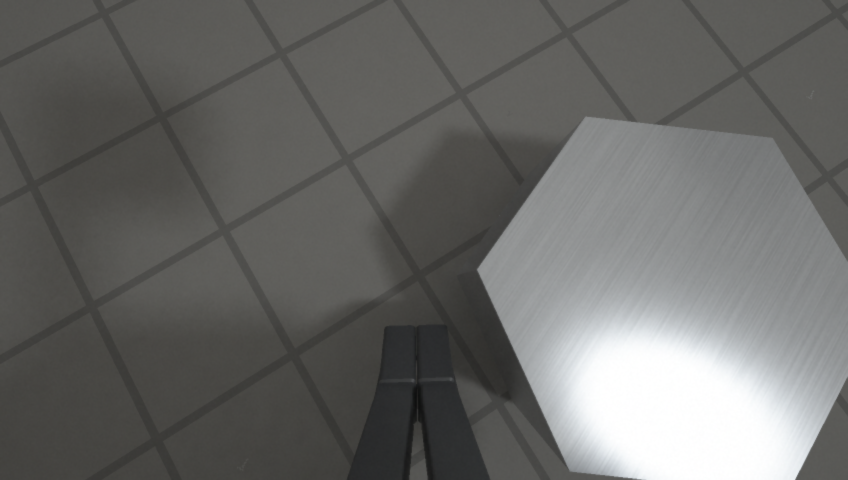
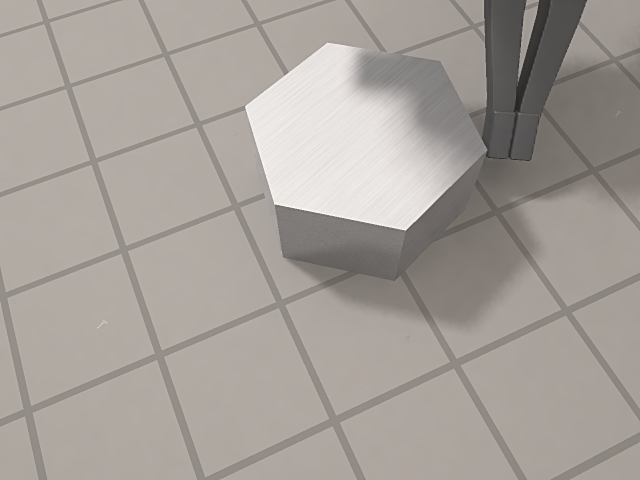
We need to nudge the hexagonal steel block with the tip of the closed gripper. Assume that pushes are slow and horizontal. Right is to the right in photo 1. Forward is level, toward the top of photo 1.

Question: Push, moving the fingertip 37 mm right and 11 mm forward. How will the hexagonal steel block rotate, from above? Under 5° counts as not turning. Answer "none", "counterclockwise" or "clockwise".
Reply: none

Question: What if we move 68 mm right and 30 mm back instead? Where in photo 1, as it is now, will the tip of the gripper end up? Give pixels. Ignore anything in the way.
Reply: (657, 456)

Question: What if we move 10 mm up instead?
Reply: (416, 353)
